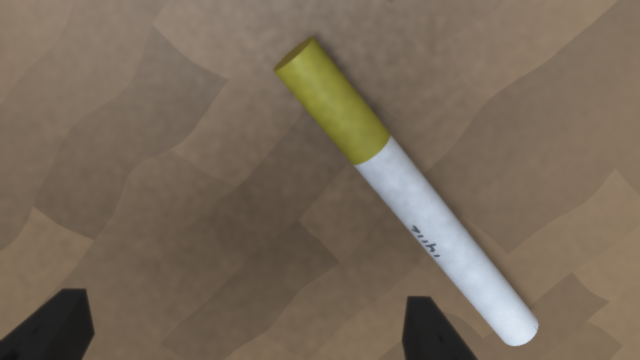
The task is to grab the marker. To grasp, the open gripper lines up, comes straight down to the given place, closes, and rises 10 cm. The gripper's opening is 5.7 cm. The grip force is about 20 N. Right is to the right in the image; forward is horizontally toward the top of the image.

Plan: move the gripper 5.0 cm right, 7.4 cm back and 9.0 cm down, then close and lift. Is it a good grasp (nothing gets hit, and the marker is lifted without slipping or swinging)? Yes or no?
No

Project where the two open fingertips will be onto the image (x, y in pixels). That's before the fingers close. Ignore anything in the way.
[340, 308] and [483, 311]

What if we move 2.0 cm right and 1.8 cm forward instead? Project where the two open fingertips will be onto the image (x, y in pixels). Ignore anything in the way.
[193, 226] and [532, 234]

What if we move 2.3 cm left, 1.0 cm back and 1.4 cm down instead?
[16, 307] and [285, 313]
